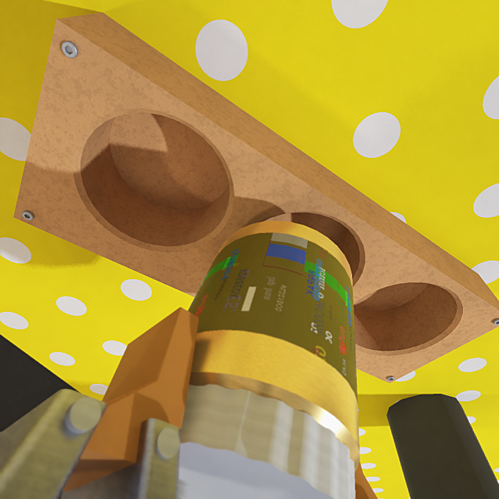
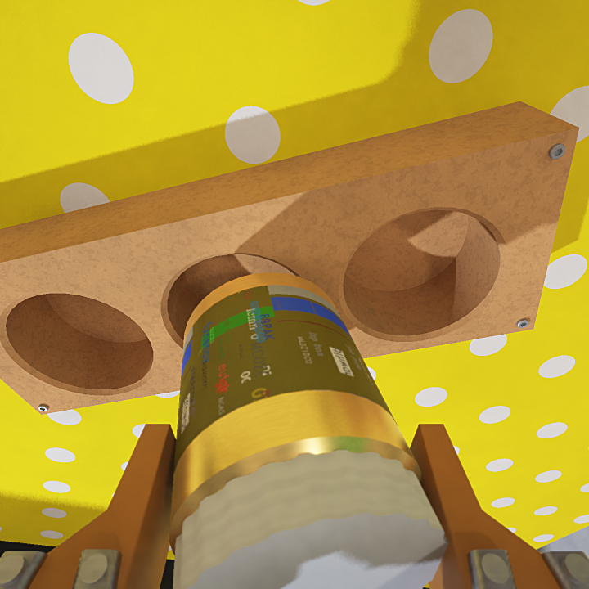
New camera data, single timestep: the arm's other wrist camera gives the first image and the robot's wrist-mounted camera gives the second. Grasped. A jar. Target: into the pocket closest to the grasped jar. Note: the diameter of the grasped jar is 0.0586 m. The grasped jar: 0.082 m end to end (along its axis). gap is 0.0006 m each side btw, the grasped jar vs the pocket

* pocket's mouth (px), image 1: (296, 267)
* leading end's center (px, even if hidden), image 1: (281, 276)
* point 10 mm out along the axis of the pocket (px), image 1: (298, 282)
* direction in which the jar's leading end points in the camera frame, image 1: [0.23, -0.57, 0.79]
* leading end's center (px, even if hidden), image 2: (264, 337)
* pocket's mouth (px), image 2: (241, 318)
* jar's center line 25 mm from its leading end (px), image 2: (274, 385)
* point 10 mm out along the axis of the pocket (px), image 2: (238, 336)
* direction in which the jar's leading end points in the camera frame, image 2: [-0.20, -0.52, 0.83]
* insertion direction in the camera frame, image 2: [-0.03, -0.62, 0.78]
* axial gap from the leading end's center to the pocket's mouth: 0.013 m
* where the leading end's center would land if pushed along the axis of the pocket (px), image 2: (265, 315)
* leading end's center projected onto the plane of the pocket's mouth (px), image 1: (280, 257)
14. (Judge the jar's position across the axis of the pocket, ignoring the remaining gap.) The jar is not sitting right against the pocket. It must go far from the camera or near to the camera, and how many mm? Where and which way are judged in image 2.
Far from the camera, by 3 mm.
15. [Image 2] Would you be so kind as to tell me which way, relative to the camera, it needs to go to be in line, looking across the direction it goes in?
Away from the camera
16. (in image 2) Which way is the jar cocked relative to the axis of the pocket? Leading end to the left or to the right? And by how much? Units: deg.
9° left
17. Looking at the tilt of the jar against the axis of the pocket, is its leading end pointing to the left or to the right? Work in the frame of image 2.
left
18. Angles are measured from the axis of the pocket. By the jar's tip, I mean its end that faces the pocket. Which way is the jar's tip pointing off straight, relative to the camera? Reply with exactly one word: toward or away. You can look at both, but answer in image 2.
away
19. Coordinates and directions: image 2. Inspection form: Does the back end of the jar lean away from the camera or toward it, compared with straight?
The back end leans 8° toward the camera.
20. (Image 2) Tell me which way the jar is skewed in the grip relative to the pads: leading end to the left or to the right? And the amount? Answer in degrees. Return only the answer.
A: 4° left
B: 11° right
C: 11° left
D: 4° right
C
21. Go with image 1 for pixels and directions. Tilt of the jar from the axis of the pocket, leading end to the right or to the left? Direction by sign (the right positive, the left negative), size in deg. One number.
+11
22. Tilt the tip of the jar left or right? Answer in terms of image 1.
Left
